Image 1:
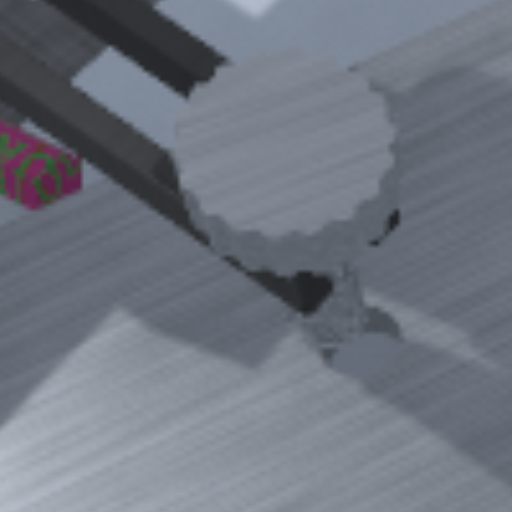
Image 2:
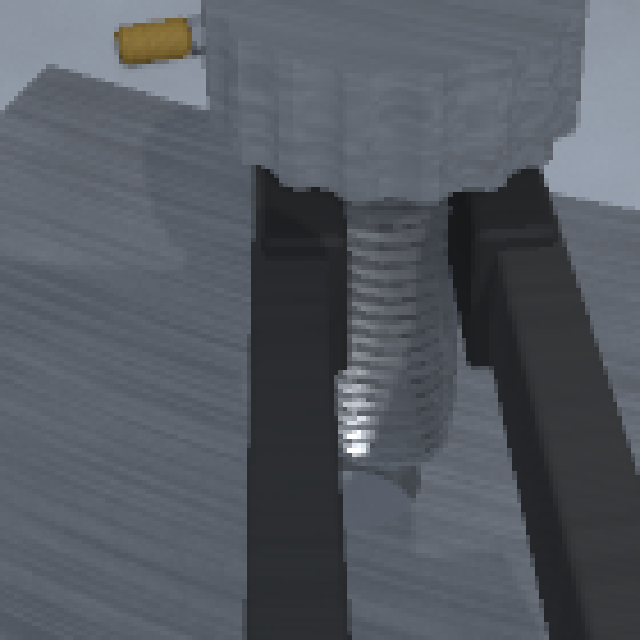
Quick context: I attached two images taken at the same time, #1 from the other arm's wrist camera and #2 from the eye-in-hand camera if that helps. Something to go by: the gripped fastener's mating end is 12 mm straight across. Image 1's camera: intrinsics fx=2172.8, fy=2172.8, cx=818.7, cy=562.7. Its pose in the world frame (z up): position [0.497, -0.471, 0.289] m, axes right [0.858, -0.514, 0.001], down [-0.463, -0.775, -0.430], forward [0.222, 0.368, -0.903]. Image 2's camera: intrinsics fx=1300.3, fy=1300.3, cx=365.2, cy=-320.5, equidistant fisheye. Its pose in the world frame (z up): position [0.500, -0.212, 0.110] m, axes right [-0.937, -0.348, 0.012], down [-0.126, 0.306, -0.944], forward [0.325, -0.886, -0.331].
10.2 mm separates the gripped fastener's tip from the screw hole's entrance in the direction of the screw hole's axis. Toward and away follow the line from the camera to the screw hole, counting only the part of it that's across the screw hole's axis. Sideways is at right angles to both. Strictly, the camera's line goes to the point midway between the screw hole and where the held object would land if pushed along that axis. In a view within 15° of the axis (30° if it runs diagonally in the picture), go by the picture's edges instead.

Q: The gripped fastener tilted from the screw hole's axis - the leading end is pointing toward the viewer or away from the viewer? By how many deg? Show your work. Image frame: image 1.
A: If it were straight, the gripped fastener would be seen about 34° from end-on
It's seen about 29° from end-on
Its back end leans 34 - 29 = 5° toward the viewer, so its leading end points away from the viewer
Answer: 5° away
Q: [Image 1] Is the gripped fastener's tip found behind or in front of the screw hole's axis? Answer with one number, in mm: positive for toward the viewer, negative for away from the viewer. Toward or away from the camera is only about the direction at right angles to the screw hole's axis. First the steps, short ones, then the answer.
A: Image 1: leading end at (326, 315), screw hole at (360, 341)
Image 2: leading end at (387, 427), screw hole at (353, 477)
Let g be the gap along the axis, d the offset away from image 1's camera, and s the offset to the right in image 1
s ≈ -3.3 mm
In image 1 it looks 5.4 mm out along the axis: 0.55 g + 0.84 d + 0.01 s = 5.4
In image 2 it looks 4.8 mm out along the axis: 0.58 g - 0.71 d + 0.39 s = 4.8
Solving: g = 10.2 mm, d = -0.2 mm
Answer: +0.2
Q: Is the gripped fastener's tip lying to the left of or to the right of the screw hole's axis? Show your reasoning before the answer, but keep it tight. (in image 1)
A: Leading end at (326, 315), screw hole at (360, 341)
Gap along the axis ≈ 10.2 mm
Pushed straight in, it lands at (340, 350)
Its miss has a component of 21.9 px to the left
Scale that way ≈ 6.57 px/mm
Offset = 21.9 / 6.57 = 3.3 mm
Answer: Left
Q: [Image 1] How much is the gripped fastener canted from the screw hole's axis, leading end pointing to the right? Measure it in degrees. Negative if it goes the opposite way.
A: -3
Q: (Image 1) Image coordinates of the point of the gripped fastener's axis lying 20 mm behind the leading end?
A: (310, 247)
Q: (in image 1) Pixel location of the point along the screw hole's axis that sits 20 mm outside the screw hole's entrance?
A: (334, 270)
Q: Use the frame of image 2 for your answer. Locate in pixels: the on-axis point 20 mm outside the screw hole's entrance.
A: (355, 349)
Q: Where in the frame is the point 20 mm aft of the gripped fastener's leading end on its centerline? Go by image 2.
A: (390, 265)
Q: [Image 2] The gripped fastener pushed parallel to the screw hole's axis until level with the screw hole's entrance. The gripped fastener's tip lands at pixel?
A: (385, 489)
